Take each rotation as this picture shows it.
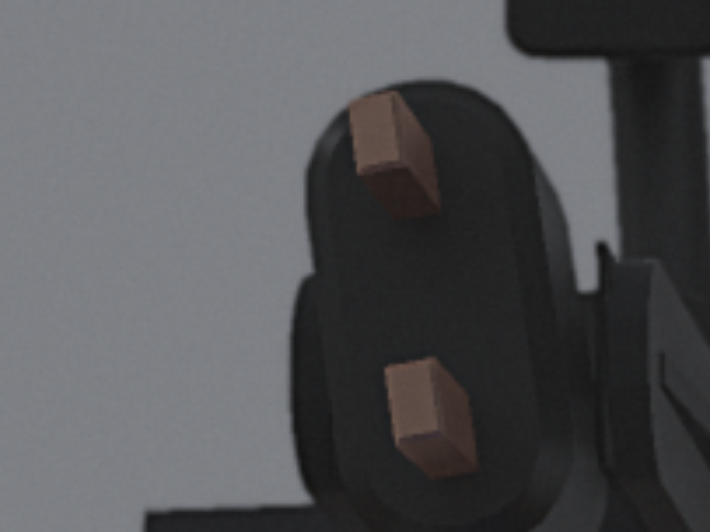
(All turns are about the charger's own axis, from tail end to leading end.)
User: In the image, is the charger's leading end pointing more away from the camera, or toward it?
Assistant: Toward
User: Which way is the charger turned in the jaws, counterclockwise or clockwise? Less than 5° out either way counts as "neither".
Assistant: Counterclockwise
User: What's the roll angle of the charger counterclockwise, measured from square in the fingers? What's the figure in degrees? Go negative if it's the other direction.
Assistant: 8.2
